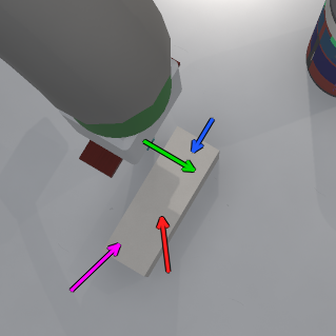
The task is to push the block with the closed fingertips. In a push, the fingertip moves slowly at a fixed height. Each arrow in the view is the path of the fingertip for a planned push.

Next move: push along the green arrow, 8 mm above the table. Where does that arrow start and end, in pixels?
From (144, 141) to (193, 169)

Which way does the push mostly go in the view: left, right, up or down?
right

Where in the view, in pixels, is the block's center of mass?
(162, 203)

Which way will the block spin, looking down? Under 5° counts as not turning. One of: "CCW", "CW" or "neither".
CW
